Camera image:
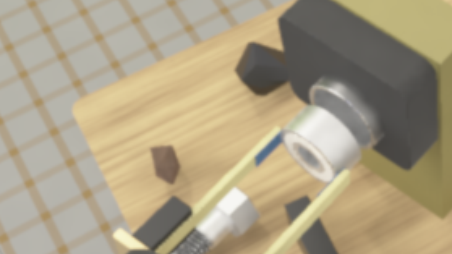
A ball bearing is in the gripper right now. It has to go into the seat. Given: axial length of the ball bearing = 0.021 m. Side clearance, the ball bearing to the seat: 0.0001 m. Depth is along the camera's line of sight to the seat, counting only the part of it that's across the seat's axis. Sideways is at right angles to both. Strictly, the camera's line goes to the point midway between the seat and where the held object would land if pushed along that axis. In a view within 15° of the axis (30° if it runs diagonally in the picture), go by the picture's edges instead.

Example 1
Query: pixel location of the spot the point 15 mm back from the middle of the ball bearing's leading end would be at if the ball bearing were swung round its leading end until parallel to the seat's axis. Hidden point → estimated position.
(315, 150)

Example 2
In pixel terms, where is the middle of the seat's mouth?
(341, 118)

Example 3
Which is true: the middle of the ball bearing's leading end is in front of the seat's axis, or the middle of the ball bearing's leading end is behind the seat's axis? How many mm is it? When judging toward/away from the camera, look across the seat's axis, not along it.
Unclear from this view: somewhere between 5.0 mm in front and 6.0 mm behind. I'd look again from closer, or from another side.

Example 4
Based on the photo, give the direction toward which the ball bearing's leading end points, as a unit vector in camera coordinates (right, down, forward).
[0.63, -0.64, 0.44]

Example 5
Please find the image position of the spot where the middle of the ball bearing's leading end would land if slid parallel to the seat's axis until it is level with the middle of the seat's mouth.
(345, 120)

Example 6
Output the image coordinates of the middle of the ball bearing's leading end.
(332, 133)

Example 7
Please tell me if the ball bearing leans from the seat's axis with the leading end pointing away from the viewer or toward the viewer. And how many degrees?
0 degrees

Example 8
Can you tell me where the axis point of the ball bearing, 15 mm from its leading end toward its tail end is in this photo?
(315, 150)

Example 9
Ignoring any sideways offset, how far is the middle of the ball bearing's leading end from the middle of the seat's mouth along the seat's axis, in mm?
11.6 mm

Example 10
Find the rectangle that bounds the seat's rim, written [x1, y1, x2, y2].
[312, 89, 370, 146]
